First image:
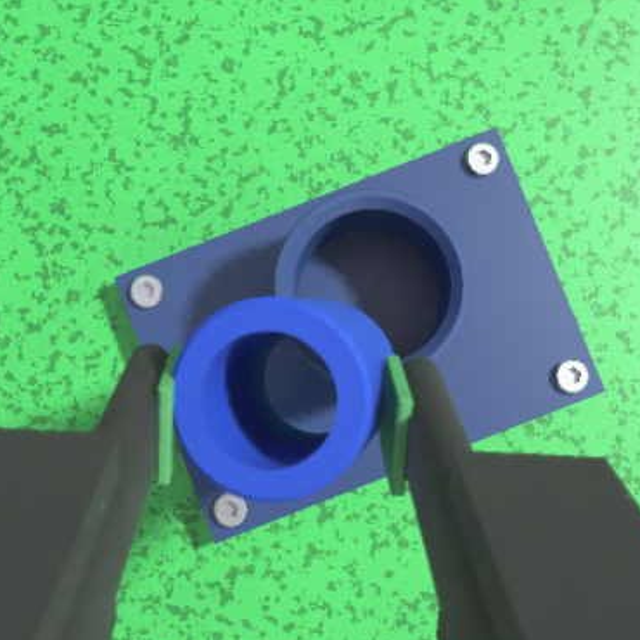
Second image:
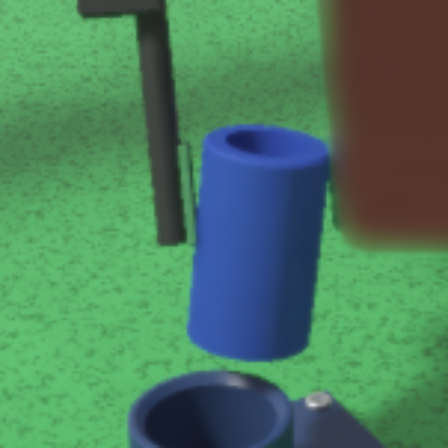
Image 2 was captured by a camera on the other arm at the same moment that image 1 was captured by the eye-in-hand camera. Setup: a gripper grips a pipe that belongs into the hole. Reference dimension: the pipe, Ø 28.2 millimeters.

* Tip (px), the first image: (317, 378)
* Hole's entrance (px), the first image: (372, 285)
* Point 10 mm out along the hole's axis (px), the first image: (374, 279)
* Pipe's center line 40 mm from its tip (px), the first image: (276, 396)
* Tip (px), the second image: (249, 335)
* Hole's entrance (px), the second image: (210, 412)
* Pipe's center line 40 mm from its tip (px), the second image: (265, 171)
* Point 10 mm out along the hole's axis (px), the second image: (208, 374)
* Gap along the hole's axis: 9 mm
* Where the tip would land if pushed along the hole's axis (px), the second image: (250, 367)
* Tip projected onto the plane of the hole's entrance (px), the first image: (318, 380)

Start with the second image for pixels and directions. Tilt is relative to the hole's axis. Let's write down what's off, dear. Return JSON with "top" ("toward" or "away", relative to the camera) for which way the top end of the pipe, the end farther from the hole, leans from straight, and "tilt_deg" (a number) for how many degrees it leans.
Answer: {"top": "away", "tilt_deg": 5.6}

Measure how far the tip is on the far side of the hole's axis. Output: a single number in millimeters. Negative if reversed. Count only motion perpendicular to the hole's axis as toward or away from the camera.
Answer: 18

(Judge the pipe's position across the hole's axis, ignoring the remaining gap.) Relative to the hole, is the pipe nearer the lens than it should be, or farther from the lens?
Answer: Farther

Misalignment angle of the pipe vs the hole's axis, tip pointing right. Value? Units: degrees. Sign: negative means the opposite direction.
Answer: -7.4

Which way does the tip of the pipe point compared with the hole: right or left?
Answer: Left
